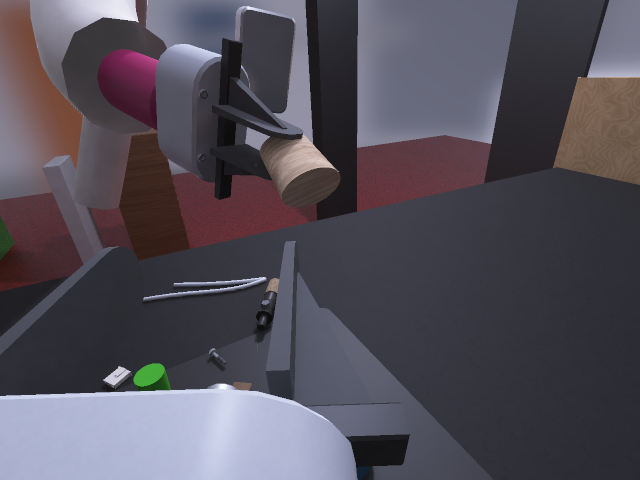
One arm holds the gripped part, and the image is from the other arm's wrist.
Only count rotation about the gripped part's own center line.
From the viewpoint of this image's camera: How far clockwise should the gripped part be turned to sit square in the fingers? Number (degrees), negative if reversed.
30
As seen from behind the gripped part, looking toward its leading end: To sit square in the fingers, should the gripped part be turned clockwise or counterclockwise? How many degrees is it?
counterclockwise, 30°
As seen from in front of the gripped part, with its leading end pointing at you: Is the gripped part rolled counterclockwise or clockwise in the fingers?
counterclockwise
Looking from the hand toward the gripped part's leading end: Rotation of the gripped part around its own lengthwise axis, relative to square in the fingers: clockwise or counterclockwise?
clockwise
